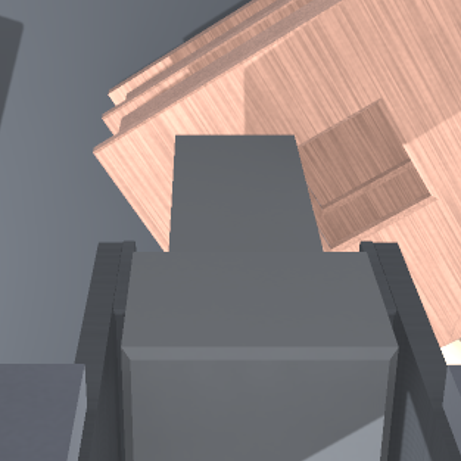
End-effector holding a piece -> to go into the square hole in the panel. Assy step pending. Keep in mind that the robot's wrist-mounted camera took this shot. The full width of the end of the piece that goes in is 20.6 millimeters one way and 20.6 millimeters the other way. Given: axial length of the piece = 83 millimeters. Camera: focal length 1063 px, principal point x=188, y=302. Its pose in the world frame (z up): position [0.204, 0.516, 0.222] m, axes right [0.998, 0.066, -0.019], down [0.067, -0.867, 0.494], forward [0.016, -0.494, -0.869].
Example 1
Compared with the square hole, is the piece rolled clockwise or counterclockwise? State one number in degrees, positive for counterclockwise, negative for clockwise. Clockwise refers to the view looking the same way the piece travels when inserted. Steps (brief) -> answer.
Across its tip, its midline runs from x=182, y=188 to x=284, y=188
Matched to the square hole, that would run from x=190, y=213 to x=277, y=162
So it's rolled about 32° clockwise
=> -32

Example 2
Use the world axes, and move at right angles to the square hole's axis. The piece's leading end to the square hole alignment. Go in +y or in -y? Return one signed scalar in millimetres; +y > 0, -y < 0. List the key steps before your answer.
Move right ≈ 21.8 mm, along [0.96, 0.27, 0.00]
Move away from the camera ≈ 7.3 mm, along [0.27, -0.96, 0.00]
y: 21.8 × 0.27 + 7.3 × -0.96 = -1.1 mm
=> -1.1

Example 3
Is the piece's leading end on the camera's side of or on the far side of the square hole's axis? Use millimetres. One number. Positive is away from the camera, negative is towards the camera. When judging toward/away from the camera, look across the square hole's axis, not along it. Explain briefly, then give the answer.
Tip at x=233, y=188, square hole at x=354, y=180
Gap along the axis ≈ 10.1 mm
Pushed straight in, it lands at x=232, y=166
Its miss has a component of 36.3 px towards the camera
Scale that way ≈ 4.94 px/mm
Offset = 36.3 / 4.94 = 7.3 mm
=> -7.3

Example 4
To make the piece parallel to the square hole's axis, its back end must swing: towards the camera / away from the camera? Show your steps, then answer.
Tip at x=233, y=188
50 mm back along its center line: x=244, y=322
If it were straight, that would be at x=240, y=333
The difference has a component of 10.6 px towards the camera
At about 6.28 px/mm, that's 10.6 / 6.28 = 1.7 mm
Its back end leans asin(1.7 / 50) = 2° that way, so its tip points away from the camera
=> Away

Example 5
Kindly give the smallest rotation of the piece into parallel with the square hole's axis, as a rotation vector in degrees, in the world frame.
[2, -1, 0]

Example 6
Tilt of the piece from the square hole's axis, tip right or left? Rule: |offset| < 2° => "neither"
neither

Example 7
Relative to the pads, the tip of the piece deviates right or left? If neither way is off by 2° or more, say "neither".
neither

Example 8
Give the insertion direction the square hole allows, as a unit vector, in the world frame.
[0.00, 0.00, -1.00]

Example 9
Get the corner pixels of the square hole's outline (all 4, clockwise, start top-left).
x=275, y=163, x=379, y=104, x=432, y=197, x=331, y=251

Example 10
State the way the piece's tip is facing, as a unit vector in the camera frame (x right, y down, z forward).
[0.01, -0.46, 0.89]

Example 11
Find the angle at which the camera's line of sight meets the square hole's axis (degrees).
24
